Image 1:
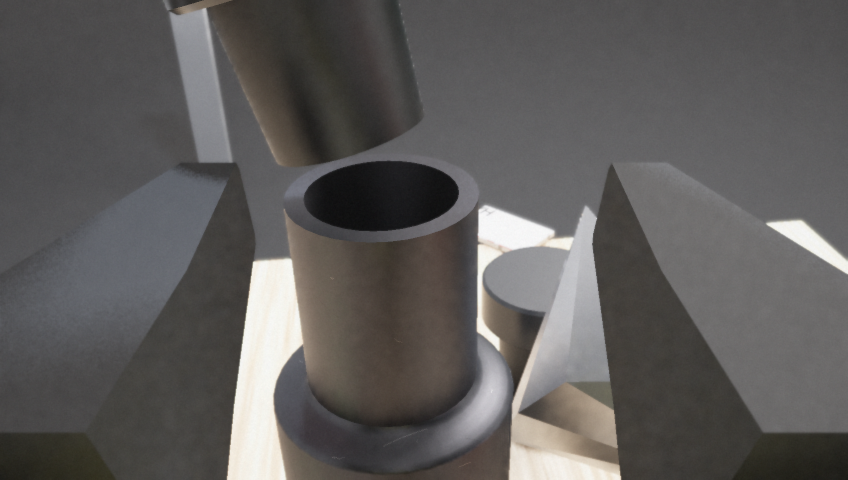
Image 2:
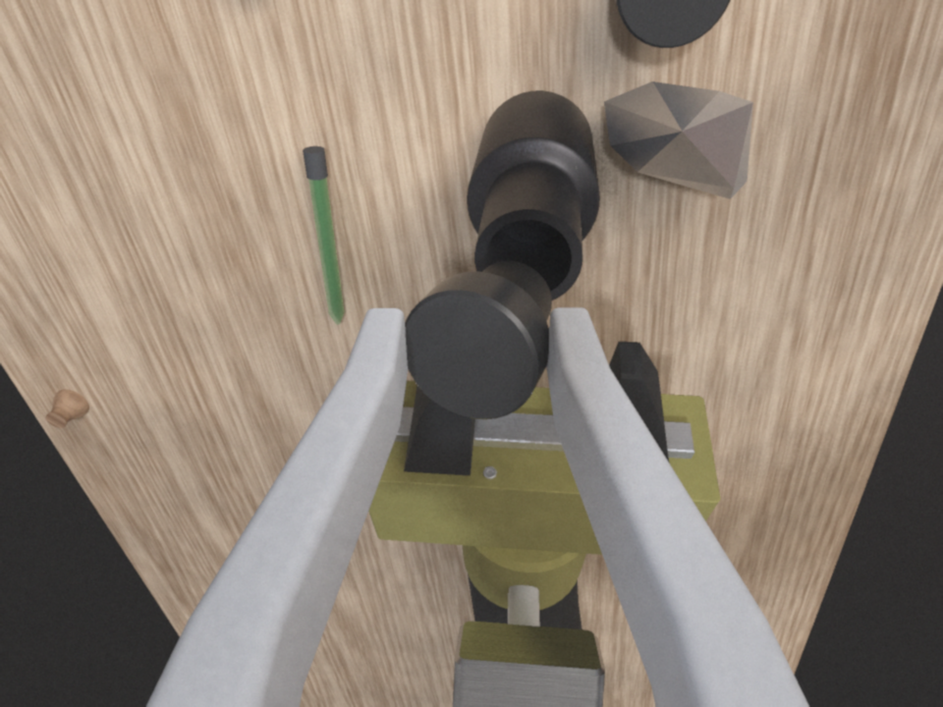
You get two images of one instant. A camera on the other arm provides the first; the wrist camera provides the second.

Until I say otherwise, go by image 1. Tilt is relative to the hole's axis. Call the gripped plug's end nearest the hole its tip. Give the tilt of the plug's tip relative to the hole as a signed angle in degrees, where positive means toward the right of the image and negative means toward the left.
+14.0°

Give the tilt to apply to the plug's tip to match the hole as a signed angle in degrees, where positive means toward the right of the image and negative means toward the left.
-14.0°

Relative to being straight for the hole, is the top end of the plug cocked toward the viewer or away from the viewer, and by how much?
Away from the viewer, 7.9°

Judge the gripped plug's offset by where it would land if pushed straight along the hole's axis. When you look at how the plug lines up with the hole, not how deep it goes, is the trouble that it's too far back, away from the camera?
No

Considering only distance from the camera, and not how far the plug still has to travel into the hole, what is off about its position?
It is too close to the camera

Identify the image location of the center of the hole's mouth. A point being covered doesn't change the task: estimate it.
(381, 192)

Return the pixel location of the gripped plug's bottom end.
(350, 135)

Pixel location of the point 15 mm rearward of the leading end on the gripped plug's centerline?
(318, 42)

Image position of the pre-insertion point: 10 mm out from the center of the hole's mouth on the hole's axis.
(378, 139)

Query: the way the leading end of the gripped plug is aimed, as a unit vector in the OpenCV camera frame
[0.28, 0.88, 0.39]

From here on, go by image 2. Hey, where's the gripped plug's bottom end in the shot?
(512, 298)

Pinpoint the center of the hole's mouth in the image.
(528, 259)

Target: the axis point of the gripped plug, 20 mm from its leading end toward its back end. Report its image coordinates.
(490, 327)

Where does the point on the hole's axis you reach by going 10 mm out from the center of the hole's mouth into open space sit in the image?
(526, 275)

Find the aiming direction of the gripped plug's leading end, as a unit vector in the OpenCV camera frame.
[0.35, -0.47, 0.81]

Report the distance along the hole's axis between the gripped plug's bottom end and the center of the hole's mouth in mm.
13.6 mm

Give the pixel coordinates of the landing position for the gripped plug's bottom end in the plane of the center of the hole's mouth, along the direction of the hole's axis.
(514, 276)

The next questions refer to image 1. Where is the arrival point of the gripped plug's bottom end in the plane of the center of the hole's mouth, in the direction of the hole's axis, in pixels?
(356, 210)
